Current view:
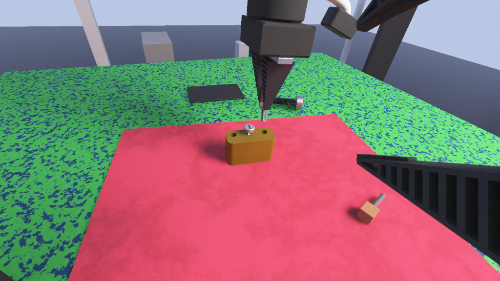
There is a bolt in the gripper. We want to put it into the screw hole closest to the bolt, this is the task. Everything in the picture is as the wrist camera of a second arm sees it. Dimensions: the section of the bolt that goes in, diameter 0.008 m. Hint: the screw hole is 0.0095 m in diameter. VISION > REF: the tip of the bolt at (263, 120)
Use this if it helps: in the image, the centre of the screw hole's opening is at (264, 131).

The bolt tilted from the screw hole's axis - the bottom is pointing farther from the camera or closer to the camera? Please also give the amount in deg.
Hard to tell from this view: probably between 29.0° closer and 9.0° farther. A closer look or another angle would help.
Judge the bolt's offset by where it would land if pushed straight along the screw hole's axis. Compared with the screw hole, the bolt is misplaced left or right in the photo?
Left
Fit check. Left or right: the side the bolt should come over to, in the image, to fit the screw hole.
Right
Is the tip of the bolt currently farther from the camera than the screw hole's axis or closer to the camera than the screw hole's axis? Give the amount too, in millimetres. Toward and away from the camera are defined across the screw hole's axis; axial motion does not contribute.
Can't tell exactly from this view: somewhere between 10.0 mm closer and 2.0 mm farther. A closer look or another angle would help.
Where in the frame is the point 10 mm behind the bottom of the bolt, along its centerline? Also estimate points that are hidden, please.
(264, 114)
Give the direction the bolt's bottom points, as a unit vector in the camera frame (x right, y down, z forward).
[-0.02, 0.87, 0.50]
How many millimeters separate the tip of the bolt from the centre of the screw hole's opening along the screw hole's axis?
20.1 mm
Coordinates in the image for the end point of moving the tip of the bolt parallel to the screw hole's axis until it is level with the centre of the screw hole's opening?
(262, 131)
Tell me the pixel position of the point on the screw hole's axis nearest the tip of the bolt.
(265, 120)
